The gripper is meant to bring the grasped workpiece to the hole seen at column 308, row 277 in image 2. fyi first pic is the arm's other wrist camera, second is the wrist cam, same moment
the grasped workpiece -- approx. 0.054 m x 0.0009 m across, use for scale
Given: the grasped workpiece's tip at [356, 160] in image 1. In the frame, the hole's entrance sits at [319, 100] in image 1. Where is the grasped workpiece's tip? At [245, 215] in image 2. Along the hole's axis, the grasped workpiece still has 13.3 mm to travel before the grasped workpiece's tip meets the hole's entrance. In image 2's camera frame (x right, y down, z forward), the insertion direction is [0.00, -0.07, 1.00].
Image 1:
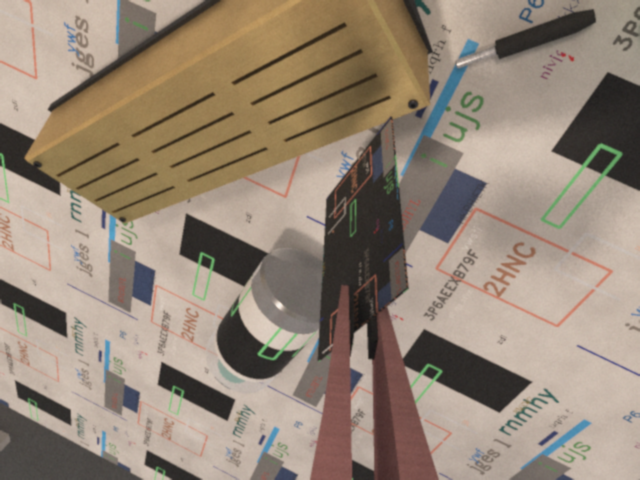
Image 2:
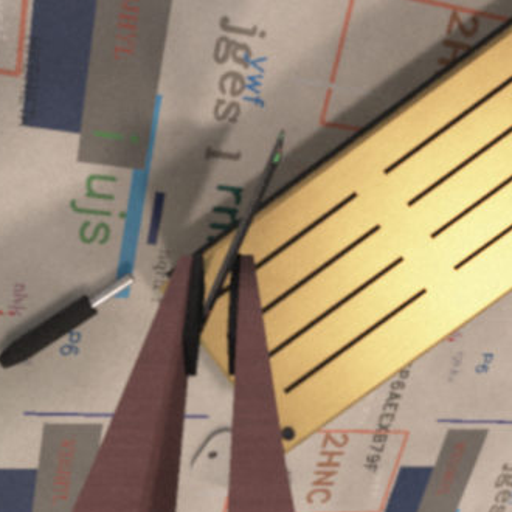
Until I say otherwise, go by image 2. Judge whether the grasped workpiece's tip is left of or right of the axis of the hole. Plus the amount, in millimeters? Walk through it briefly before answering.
Leading end at [245, 215], hole at [308, 277]
Gap along the axis ≈ 13.3 mm
Pushed straight in, it lands at [246, 214]
Its miss has a component of 62.6 px left
Scale that way ≈ 3.22 px/mm
Offset = 62.6 / 3.22 = 19.4 mm
Final answer: left, 19.4 mm

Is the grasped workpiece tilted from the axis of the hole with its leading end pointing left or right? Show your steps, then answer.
Leading end at [245, 215]
50 mm back along its center line: [232, 251]
If it were straight, that would be at [240, 220]
The difference has a component of 8.3 px left
At about 4.47 px/mm, that's 8.3 / 4.47 = 1.9 mm
Its tail end leans asin(1.9 / 50) = 2° that way, so its leading end points right
Final answer: right

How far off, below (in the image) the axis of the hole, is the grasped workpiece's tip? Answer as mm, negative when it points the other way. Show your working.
Leading end at [245, 215], hole at [308, 277]
Gap along the axis ≈ 13.3 mm
Pushed straight in, it lands at [246, 214]
Its miss has a component of 63.9 px up in the image
Scale that way ≈ 3.21 px/mm
Offset = 63.9 / 3.21 = 19.9 mm
Final answer: -19.9

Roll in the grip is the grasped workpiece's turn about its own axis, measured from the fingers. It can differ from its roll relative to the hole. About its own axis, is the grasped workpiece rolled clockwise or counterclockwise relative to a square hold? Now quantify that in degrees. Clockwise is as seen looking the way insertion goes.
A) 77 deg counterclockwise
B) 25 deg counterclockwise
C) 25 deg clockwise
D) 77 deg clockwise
C

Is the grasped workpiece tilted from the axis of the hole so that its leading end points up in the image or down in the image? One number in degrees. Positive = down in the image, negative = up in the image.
-8

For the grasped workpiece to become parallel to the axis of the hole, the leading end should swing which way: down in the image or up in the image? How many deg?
down, 8 deg

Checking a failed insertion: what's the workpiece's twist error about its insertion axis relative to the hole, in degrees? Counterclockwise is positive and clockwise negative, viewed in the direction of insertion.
29°
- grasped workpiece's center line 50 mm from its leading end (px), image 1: [357, 245]
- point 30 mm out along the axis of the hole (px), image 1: [311, 152]
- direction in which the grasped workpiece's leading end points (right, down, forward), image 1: [0.05, -0.75, 0.66]
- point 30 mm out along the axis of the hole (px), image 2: [315, 290]
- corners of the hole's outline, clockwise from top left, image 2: [237, 326], [377, 224], [380, 228], [240, 331]
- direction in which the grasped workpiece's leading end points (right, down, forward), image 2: [0.03, -0.21, 0.98]
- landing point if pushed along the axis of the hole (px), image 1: [357, 139]
